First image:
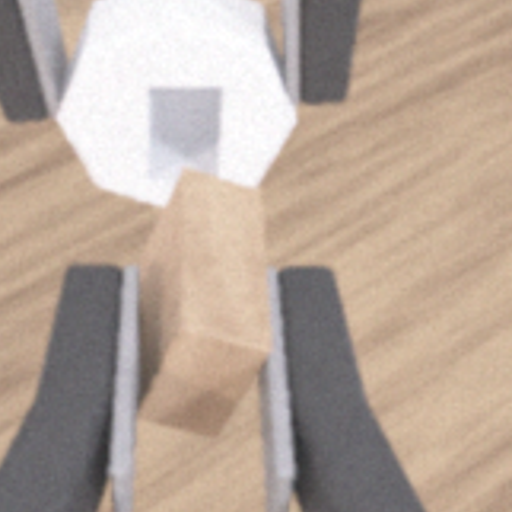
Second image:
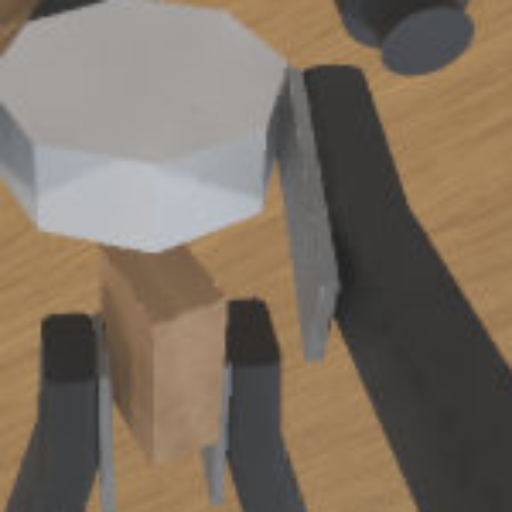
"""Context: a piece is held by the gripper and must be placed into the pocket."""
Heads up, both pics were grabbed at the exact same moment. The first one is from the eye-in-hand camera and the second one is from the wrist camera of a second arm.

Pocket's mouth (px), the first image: (184, 136)
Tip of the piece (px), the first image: (199, 222)
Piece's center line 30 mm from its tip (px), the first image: (200, 348)
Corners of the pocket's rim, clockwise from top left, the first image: (145, 85), (224, 86), (220, 182), (147, 181)
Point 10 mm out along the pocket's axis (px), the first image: (183, 167)
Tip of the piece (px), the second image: (161, 269)
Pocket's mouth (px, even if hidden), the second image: (145, 153)
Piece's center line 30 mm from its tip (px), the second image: (159, 385)
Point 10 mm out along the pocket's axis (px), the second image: (145, 200)
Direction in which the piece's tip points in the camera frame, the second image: [0.00, -0.84, -0.55]
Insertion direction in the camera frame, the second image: [0.00, -0.84, -0.55]
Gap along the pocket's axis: 2.60 cm
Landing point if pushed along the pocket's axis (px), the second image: (162, 152)
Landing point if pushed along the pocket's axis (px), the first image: (198, 136)
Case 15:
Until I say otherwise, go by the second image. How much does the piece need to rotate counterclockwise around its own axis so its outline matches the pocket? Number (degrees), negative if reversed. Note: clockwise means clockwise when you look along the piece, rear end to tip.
20
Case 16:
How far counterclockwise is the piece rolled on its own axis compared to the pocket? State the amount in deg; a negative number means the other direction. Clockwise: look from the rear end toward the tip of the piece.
-20
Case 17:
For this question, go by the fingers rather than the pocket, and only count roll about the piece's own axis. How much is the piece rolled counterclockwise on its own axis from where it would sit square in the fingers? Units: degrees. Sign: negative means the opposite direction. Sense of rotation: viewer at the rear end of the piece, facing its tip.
-20
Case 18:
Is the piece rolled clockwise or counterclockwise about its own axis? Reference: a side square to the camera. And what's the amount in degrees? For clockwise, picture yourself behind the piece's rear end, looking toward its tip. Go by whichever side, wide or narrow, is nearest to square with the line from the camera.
Clockwise, 28°
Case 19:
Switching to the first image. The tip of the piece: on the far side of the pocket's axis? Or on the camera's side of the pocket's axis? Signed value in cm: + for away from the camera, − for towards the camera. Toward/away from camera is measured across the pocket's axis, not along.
0.01
